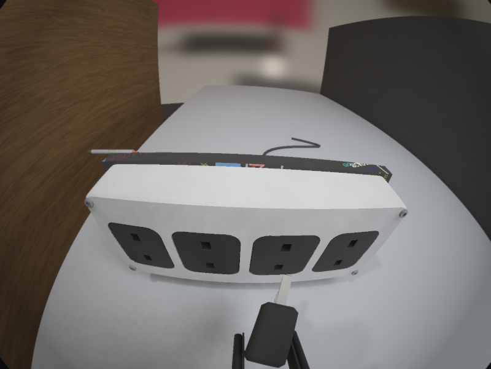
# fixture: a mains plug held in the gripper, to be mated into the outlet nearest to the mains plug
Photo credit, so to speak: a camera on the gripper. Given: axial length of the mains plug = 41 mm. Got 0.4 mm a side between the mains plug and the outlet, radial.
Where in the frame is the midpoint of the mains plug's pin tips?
(283, 286)

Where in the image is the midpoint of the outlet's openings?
(282, 258)

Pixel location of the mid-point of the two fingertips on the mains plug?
(265, 341)

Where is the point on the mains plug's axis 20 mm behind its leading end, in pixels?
(273, 322)

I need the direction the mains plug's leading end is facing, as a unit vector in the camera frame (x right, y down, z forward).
[0.31, -0.56, 0.77]

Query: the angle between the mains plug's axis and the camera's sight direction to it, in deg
66

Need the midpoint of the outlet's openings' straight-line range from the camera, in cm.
11.0 cm

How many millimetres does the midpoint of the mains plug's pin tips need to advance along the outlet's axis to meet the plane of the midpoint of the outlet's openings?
18 mm

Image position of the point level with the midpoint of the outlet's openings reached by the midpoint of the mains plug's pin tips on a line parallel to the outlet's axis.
(279, 257)

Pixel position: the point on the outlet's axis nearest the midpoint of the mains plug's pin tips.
(285, 287)

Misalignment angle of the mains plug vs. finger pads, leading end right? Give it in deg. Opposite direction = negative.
19

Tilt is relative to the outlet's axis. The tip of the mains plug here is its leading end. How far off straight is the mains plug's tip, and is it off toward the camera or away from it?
5°, away from the camera

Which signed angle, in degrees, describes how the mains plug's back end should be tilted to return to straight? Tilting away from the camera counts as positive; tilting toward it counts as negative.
+5°

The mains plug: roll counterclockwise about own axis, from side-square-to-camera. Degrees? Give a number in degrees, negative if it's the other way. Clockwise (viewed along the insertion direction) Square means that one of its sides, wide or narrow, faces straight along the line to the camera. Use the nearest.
-4

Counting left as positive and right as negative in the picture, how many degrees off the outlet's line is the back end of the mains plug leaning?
18°

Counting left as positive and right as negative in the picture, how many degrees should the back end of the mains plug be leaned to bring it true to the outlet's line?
-18°

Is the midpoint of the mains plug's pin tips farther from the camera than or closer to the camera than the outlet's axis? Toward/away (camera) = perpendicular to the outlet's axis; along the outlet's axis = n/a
closer

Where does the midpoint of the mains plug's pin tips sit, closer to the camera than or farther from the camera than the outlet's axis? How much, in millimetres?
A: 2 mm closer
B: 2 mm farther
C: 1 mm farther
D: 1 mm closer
A

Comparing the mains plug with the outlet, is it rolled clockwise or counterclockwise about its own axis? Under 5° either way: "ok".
ok

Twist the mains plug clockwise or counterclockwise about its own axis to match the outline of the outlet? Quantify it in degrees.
3° clockwise
